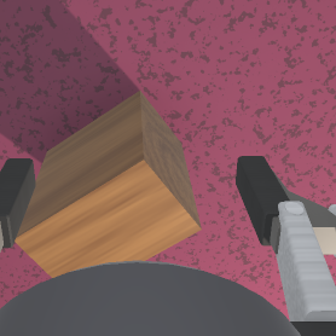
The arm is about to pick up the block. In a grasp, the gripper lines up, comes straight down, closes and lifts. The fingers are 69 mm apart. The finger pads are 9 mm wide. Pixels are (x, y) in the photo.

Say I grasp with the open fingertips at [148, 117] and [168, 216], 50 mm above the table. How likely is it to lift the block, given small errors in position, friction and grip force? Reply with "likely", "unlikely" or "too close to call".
too close to call
